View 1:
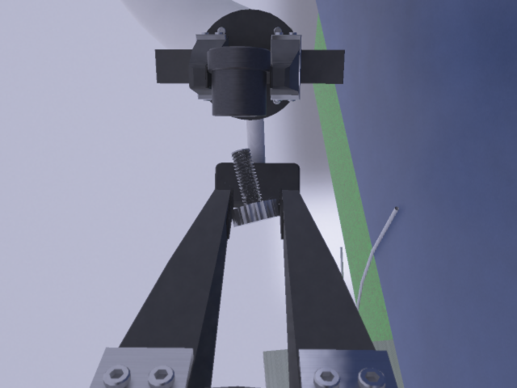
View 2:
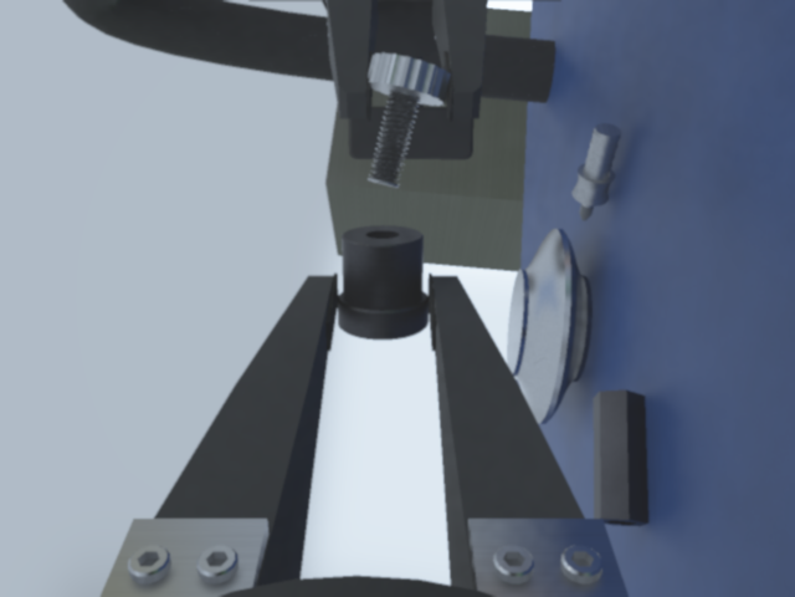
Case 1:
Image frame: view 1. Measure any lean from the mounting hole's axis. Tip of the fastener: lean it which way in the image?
Right

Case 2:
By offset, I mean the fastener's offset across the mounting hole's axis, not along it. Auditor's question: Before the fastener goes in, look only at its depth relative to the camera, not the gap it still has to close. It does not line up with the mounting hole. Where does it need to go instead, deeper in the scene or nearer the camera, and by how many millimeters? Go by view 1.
Nearer the camera, 3.7 mm

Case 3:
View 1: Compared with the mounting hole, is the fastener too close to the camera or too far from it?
Too far

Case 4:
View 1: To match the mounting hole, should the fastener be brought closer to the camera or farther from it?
Closer

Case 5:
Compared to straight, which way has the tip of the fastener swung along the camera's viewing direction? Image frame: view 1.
Away from the camera
